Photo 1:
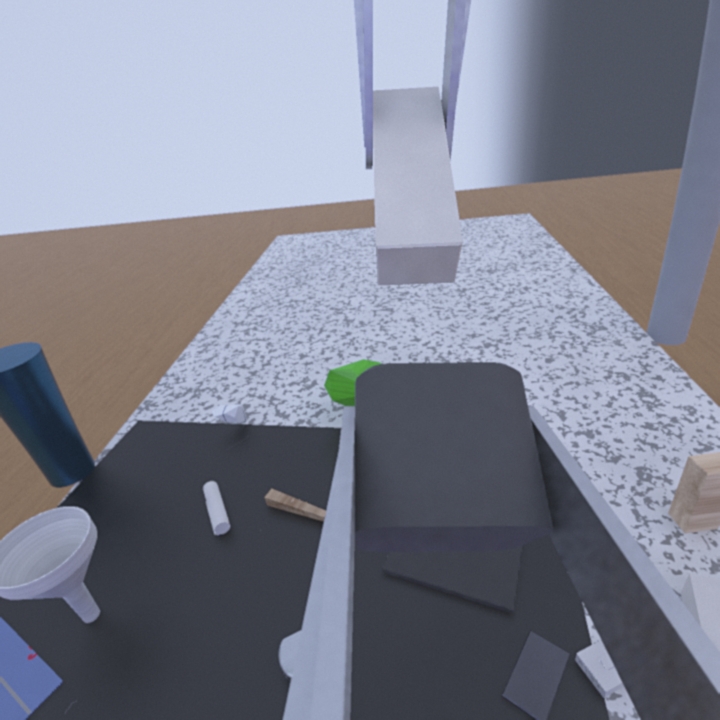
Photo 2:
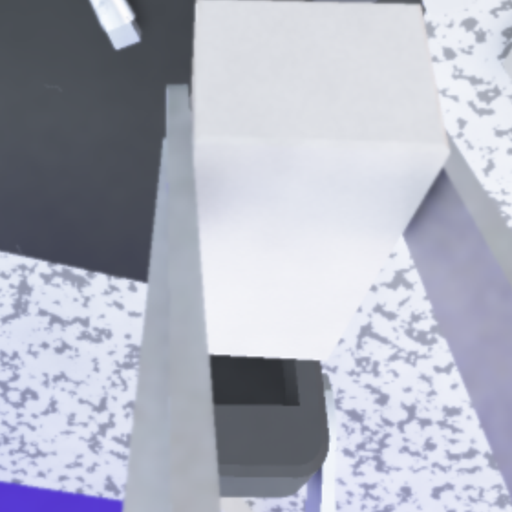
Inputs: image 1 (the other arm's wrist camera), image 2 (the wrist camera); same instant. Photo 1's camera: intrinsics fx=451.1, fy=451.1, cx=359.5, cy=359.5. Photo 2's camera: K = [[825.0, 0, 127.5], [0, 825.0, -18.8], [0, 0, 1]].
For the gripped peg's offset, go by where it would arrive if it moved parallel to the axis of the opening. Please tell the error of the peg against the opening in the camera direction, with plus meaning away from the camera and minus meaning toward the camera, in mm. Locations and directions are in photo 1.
-2 mm
